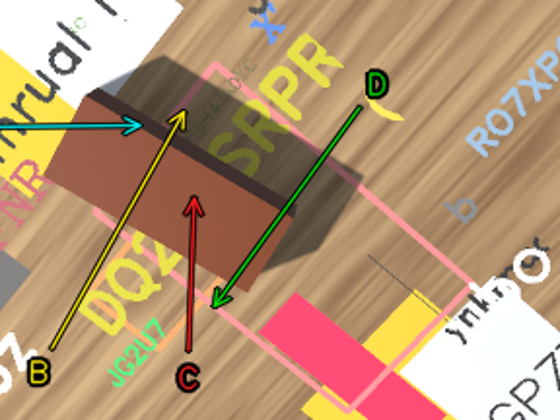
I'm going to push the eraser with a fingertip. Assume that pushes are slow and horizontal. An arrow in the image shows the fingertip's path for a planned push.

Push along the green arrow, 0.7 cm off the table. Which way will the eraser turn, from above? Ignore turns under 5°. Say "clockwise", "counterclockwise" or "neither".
clockwise

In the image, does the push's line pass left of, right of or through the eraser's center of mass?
Right of it

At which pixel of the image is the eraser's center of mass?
(173, 191)

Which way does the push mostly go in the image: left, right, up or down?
down

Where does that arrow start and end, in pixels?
From (359, 107) to (214, 306)
